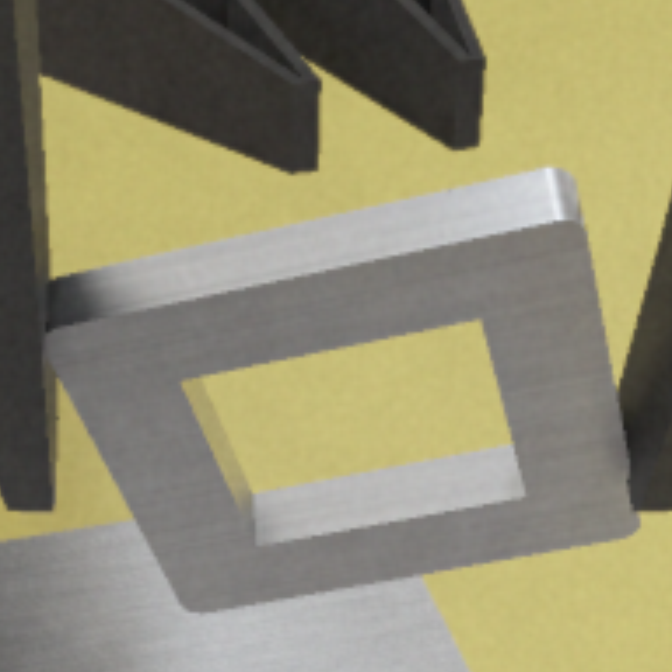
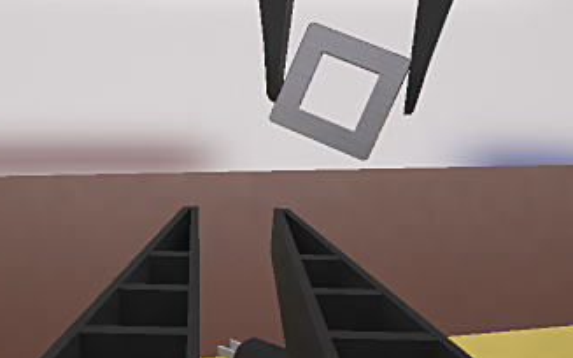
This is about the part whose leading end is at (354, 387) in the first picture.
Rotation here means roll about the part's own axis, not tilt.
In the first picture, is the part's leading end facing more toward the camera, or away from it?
Away
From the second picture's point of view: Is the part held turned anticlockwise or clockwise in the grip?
Clockwise
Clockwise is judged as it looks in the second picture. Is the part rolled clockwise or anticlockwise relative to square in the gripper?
Clockwise
